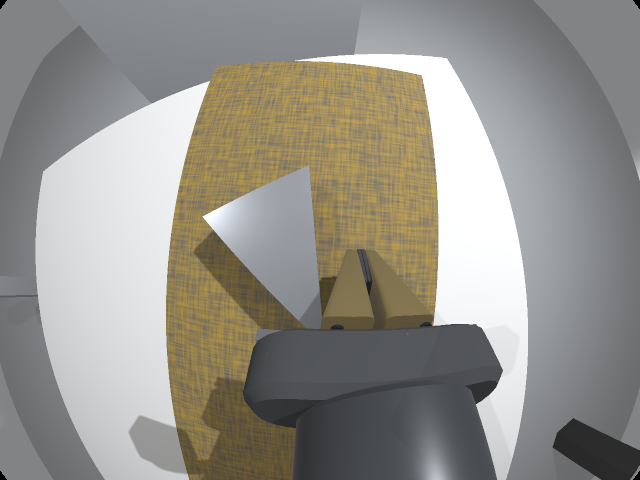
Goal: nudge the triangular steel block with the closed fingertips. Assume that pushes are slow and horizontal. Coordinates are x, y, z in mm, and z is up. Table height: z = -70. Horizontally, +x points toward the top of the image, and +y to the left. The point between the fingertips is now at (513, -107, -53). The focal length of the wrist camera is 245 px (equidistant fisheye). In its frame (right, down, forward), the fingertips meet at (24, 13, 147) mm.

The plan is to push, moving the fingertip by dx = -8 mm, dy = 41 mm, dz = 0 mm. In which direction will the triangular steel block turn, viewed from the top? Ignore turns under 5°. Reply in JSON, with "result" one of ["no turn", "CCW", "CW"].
{"result": "CW"}

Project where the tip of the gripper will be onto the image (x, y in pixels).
(292, 273)

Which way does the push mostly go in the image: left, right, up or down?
left

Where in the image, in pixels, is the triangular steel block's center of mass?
(278, 242)

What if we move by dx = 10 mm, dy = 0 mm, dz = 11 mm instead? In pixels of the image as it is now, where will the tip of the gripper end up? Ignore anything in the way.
(362, 242)

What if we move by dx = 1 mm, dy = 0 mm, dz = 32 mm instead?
(370, 255)

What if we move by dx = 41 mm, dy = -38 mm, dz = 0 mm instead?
(413, 196)

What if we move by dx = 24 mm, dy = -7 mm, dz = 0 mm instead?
(369, 221)

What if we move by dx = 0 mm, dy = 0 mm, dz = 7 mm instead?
(361, 260)

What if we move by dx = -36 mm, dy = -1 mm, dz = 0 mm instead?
(360, 319)
